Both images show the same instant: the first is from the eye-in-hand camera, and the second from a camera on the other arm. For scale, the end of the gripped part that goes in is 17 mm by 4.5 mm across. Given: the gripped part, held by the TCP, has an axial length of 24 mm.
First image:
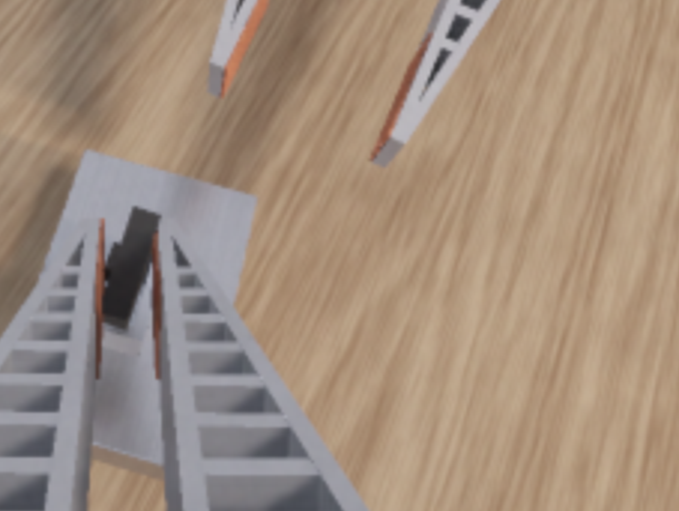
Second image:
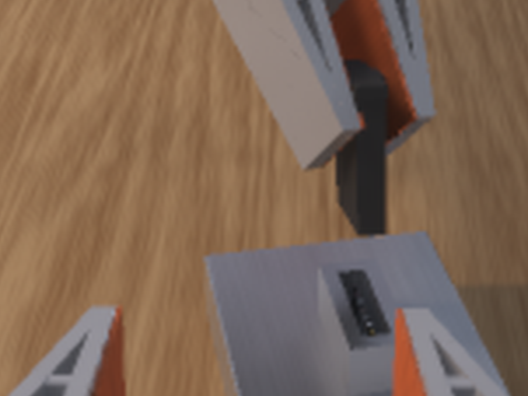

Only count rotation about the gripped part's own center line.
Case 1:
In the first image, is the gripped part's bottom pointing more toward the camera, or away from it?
Away
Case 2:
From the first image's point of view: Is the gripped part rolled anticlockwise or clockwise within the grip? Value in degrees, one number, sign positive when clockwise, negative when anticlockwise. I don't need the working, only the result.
+18
